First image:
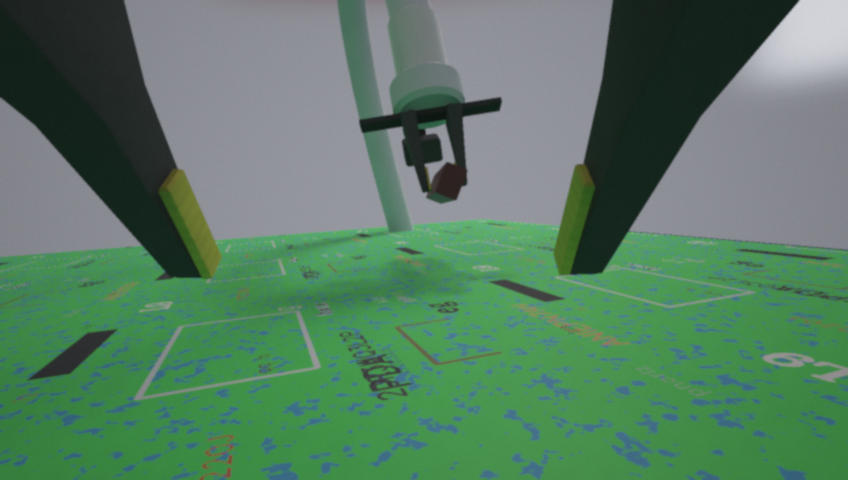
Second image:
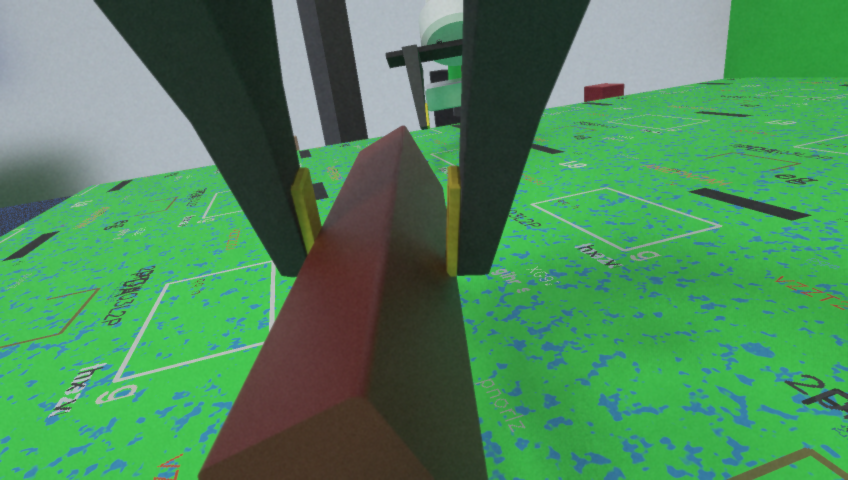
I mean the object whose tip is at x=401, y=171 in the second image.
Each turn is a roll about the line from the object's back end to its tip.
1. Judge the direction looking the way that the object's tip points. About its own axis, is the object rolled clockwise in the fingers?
no

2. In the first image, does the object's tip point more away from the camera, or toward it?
toward
